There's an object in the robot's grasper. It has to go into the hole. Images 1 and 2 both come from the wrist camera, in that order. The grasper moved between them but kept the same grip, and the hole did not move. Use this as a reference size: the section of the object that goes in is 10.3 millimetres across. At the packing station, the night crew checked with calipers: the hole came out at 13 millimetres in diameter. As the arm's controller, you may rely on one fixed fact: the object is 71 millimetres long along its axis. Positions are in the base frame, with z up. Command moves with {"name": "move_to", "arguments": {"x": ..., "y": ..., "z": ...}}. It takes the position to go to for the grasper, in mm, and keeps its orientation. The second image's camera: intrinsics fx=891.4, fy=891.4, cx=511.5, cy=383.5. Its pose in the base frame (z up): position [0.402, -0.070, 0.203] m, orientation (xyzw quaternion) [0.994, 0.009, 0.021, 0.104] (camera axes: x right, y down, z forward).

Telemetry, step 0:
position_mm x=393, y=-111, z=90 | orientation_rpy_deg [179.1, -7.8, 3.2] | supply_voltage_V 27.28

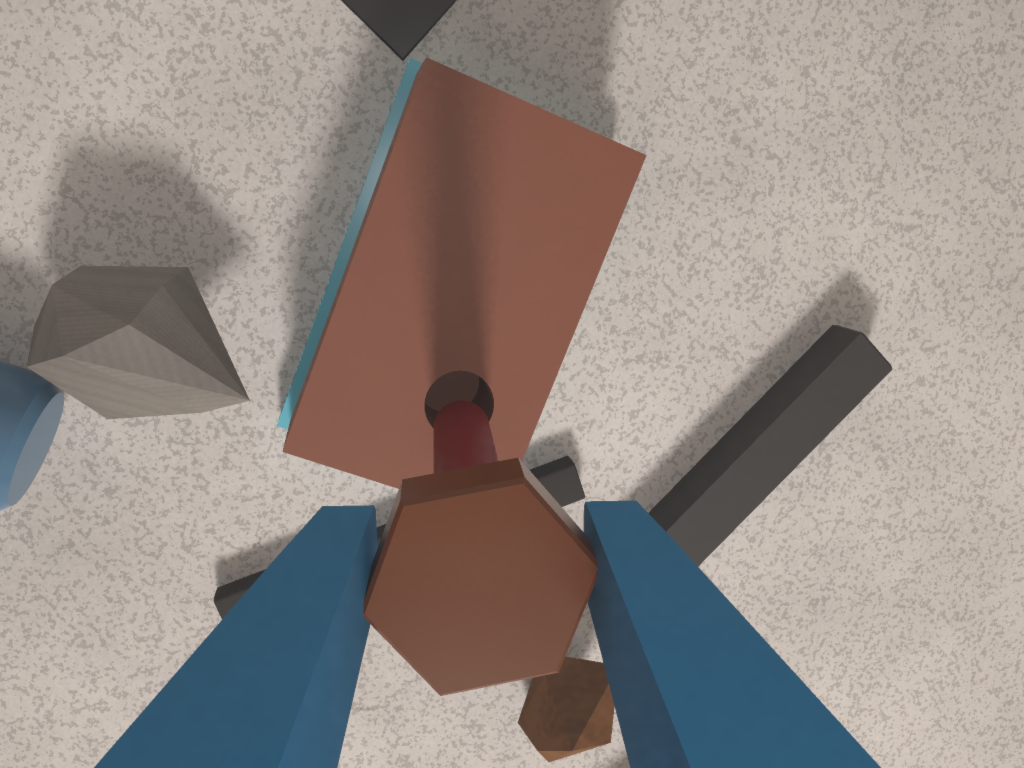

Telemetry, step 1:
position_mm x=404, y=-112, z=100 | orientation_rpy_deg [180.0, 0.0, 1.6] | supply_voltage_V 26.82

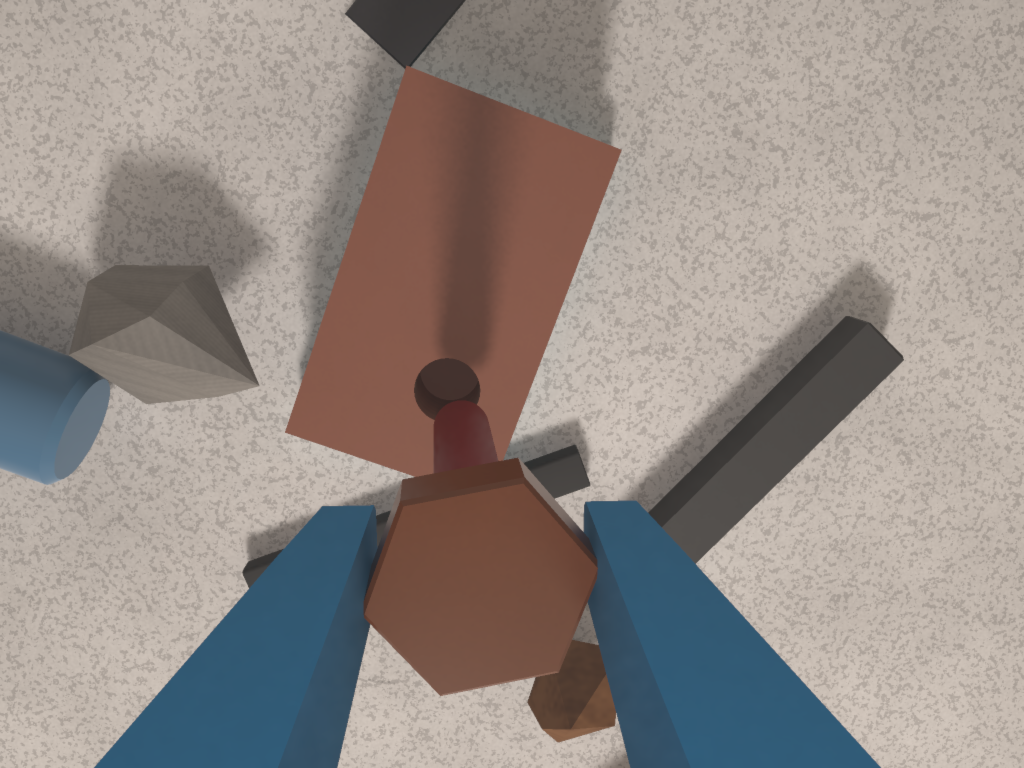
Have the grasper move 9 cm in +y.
{"name": "move_to", "arguments": {"x": 404, "y": -22, "z": 100}}
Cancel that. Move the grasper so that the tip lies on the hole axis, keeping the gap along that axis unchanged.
{"name": "move_to", "arguments": {"x": 401, "y": -108, "z": 100}}
